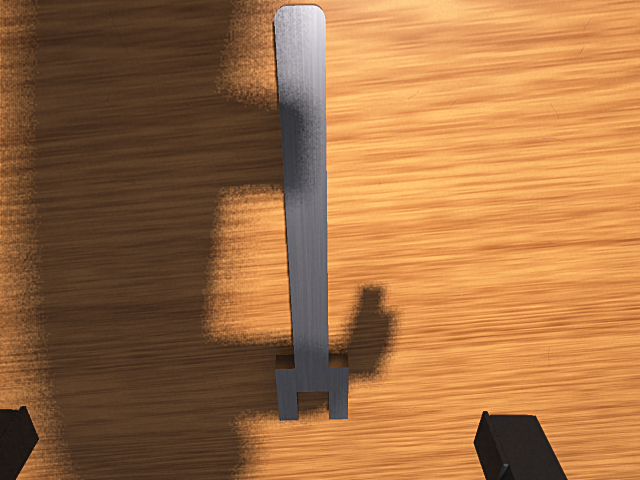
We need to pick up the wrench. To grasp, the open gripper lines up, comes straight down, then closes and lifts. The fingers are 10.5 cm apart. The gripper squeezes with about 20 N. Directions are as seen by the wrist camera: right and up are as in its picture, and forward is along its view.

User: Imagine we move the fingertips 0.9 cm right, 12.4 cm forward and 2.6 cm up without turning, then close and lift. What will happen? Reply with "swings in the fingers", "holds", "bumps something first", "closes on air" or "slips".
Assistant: holds

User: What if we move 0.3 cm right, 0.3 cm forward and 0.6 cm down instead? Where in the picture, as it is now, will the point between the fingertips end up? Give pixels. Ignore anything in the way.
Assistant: (274, 443)

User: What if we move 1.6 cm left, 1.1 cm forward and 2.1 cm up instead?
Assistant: (202, 327)

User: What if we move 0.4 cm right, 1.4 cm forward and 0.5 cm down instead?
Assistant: (280, 424)

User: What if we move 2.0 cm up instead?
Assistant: (257, 340)
